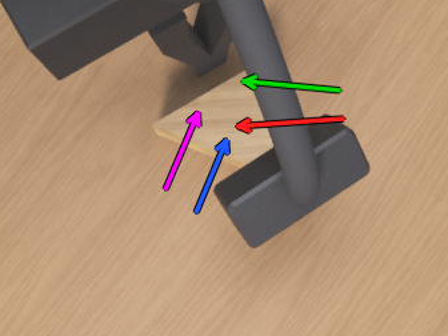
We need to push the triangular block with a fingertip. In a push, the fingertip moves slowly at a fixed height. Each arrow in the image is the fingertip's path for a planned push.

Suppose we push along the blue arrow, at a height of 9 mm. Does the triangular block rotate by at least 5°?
No
